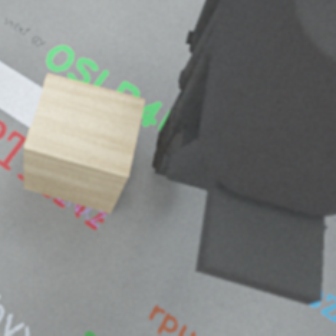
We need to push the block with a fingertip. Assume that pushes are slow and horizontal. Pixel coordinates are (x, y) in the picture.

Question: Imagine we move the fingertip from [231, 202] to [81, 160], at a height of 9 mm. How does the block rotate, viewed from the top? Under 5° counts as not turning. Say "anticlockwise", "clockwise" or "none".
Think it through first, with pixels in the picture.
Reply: In the picture, it goes mostly left.
The center of mass is at [80, 146]. Projected to the push's height, it's at [77, 159].
The push's line passes through the center of mass.
Pushing left, through the center of mass, slides it with almost no turn.
Answer: none
